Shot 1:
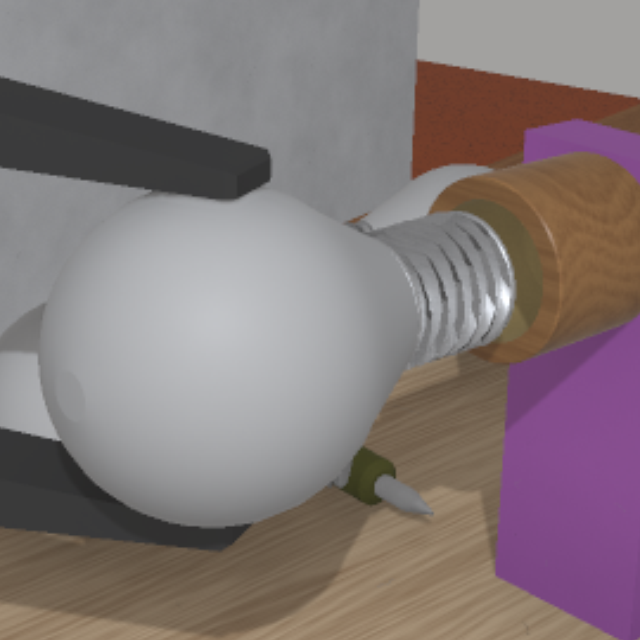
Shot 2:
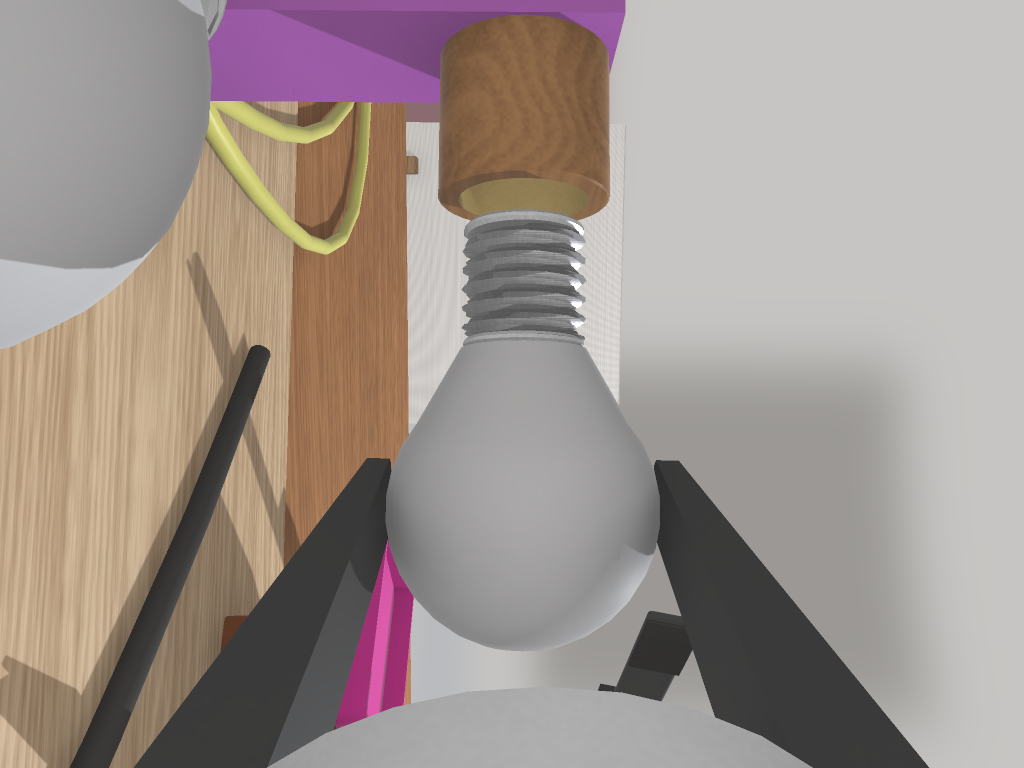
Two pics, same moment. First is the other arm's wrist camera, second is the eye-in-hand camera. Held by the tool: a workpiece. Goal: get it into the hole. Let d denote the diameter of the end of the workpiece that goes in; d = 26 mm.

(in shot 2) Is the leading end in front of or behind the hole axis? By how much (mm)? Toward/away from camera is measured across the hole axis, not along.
0.0 mm
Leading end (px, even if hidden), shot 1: [467, 276]
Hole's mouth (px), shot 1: [487, 271]
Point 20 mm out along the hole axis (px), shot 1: [411, 294]
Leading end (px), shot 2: [524, 227]
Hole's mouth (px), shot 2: [523, 201]
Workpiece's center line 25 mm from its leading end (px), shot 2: [523, 345]
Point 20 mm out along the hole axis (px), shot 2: [523, 295]
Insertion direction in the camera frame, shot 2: [0.01, -1.00, 0.10]
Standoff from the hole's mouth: 5.5 mm
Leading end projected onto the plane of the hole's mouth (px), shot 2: [524, 201]
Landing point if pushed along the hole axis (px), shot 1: [487, 270]
